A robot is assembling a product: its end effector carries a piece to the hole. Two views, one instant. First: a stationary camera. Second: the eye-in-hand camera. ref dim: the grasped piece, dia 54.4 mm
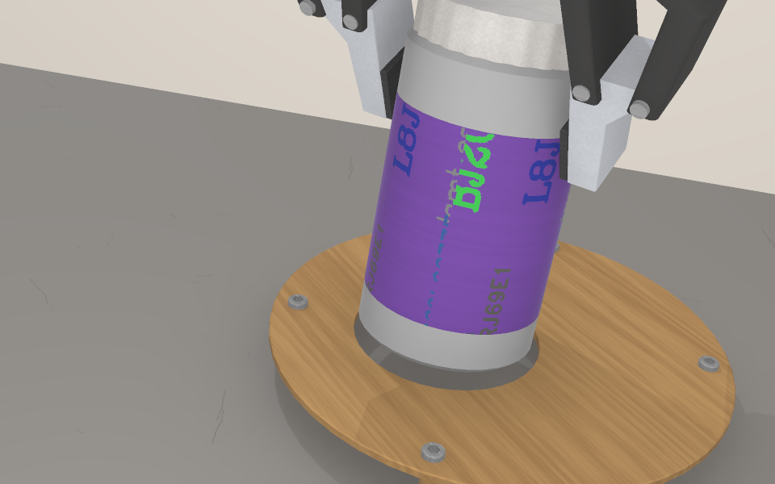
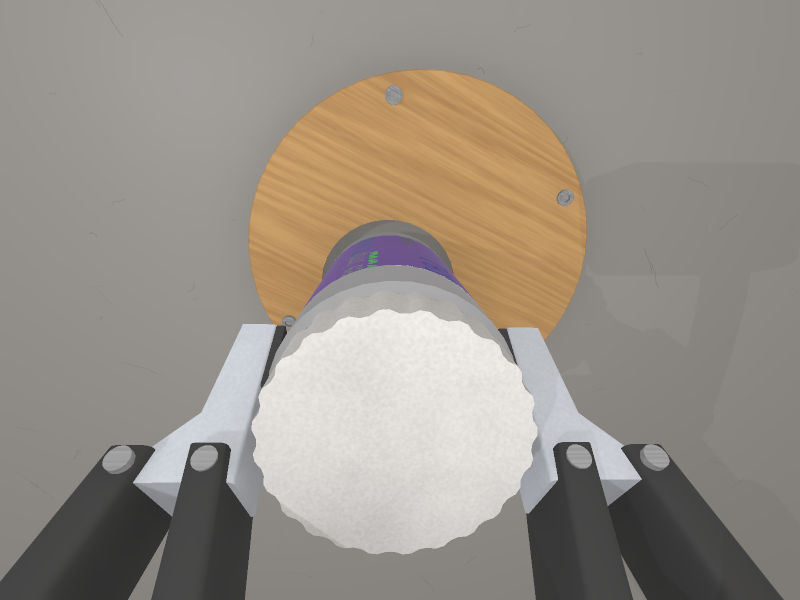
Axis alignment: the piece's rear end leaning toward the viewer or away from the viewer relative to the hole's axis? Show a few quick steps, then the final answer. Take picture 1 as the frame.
If it were straight, the piece would be seen about 57° from end-on
It's seen about 63° from end-on
Its rear end leans 63 - 57 = 6° away from the viewer, so its leading end points toward the viewer
=> away
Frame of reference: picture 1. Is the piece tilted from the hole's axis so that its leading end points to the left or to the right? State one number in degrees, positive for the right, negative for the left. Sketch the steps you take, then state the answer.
Leading end at [444, 329]
50 mm back along its center line: [475, 180]
If it were straight, that would be at [466, 185]
The difference has a component of 8.2 px to the right
At about 3.45 px/mm, that's 8.2 / 3.45 = 2.4 mm
Its rear end leans asin(2.4 / 50) = 3° that way, so its leading end points to the left
=> -3
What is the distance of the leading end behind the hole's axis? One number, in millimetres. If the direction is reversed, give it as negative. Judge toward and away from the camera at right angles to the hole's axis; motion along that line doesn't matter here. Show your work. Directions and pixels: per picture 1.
Picture 1: leading end at [444, 329], hole at [446, 333]
Picture 2: leading end at [388, 293], hole at [388, 286]
Let g be the gap along the axis, d the offset away from picture 1's camera, and s the offset to the right in picture 1
s ≈ -1.0 mm
In picture 1 it looks 1.1 mm out along the axis: 0.84 g + 0.55 d = 1.1
In picture 2 it looks 3.5 mm out along the axis: 0.35 g - 0.86 d - 0.36 s = 3.5
Solving: g = 2.9 mm, d = -2.5 mm
=> -2.5
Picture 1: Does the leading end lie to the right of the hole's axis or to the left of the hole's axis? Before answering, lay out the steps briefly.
Leading end at [444, 329], hole at [446, 333]
Gap along the axis ≈ 2.9 mm
Pushed straight in, it lands at [442, 337]
Its miss has a component of 3.3 px to the left
Scale that way ≈ 3.2 px/mm
Offset = 3.3 / 3.2 = 1.0 mm
=> left
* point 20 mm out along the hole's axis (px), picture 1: [455, 279]
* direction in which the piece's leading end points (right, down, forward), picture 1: [-0.16, 0.90, 0.39]
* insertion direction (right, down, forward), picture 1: [-0.10, 0.87, 0.48]
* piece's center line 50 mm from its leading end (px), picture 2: [390, 335]
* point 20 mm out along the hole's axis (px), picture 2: [388, 303]
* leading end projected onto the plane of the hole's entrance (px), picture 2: [388, 291]
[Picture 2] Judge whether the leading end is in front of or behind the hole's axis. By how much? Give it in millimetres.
behind, 2.6 mm
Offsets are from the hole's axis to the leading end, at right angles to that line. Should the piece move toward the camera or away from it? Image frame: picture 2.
toward
